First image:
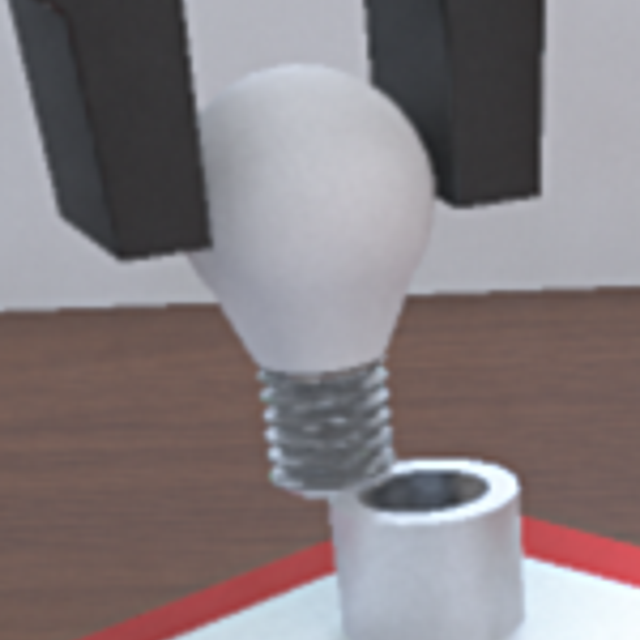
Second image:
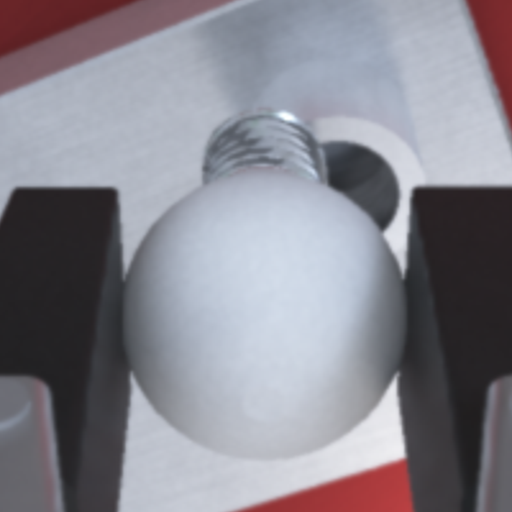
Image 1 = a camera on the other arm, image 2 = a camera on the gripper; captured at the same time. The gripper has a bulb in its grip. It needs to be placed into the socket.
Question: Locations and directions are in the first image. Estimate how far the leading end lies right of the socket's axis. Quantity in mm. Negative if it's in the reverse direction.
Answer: -8
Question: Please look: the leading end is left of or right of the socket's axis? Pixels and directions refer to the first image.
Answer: Left
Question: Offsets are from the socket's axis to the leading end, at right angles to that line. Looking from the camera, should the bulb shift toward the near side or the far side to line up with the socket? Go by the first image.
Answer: Near side
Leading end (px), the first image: (333, 477)
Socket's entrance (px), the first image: (423, 490)
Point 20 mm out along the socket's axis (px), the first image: (405, 281)
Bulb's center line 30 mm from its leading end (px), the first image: (299, 157)
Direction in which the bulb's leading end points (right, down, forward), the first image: [0.05, 0.89, 0.45]
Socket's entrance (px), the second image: (335, 198)
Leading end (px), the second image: (264, 162)
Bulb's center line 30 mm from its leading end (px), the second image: (264, 343)
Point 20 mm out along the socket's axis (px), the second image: (346, 312)
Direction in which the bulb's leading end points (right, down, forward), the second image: [0.02, -0.59, 0.80]
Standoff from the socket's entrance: 1 mm
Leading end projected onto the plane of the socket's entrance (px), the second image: (264, 155)
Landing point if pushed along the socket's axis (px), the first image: (335, 490)
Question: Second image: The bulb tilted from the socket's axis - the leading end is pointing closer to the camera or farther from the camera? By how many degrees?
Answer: 0°
